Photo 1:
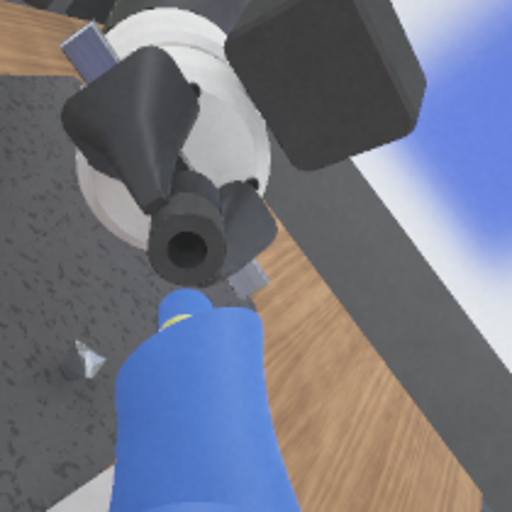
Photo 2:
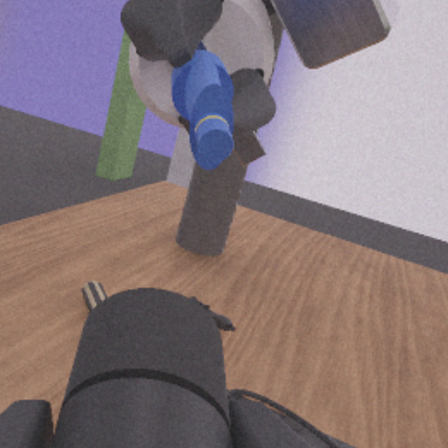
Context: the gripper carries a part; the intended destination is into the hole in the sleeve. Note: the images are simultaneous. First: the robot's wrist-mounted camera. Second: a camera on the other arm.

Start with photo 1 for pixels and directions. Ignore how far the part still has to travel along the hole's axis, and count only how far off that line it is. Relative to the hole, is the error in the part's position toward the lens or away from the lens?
Toward the lens
